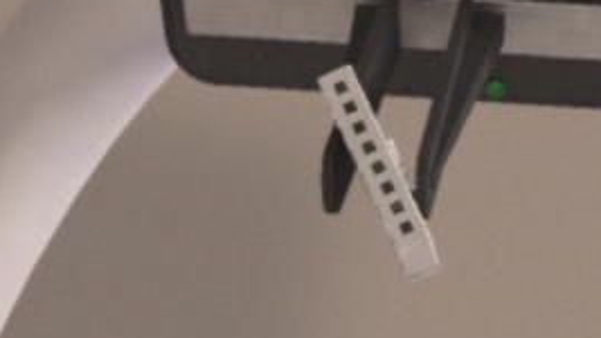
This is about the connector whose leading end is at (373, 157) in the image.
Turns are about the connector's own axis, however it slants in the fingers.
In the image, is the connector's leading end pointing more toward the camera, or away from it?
Toward

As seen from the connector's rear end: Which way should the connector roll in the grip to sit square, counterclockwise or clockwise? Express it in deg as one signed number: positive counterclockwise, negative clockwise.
+28.4

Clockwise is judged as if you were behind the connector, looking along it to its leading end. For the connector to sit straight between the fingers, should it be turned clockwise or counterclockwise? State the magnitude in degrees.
Counterclockwise, 28.4 degrees

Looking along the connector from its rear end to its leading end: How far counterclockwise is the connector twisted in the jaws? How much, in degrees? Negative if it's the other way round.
-28.4
